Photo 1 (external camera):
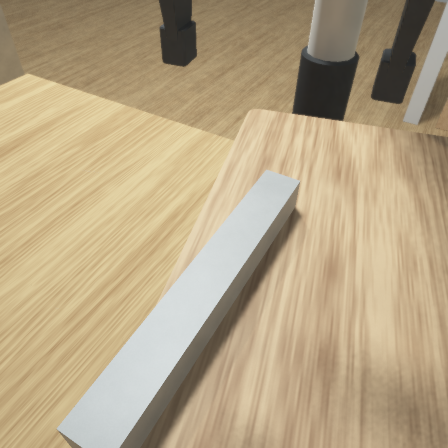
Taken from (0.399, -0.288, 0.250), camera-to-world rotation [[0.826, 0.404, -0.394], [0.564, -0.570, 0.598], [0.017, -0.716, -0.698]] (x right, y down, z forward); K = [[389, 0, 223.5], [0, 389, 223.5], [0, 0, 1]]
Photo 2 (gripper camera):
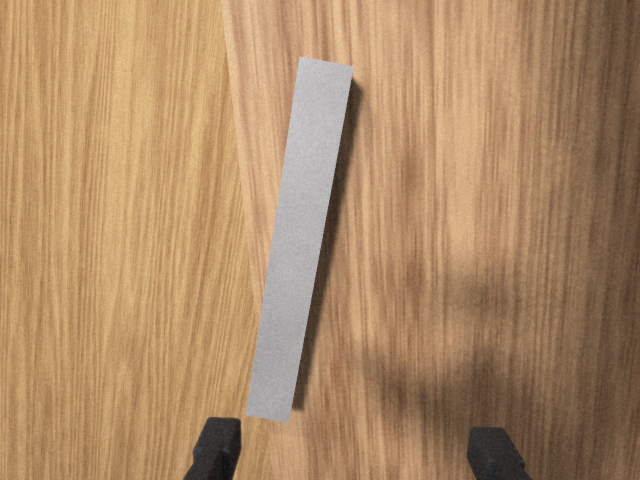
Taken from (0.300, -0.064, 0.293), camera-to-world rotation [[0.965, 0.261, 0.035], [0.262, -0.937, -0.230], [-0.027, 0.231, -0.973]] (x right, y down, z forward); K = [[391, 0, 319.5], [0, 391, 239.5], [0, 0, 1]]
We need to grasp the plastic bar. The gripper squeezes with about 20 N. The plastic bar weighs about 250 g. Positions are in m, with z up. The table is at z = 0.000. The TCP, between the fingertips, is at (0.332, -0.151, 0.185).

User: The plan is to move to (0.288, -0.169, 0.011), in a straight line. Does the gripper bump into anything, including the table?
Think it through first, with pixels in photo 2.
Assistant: Path of the gripper's tip: (354, 438) to (279, 278)
Height above the table: 0.185 m to 0.011 m
Nothing is in the way.
Answer: No

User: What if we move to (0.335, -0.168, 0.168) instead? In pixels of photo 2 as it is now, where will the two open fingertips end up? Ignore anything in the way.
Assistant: (250, 441) and (444, 449)

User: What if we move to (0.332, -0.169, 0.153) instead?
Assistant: (249, 416) and (425, 422)
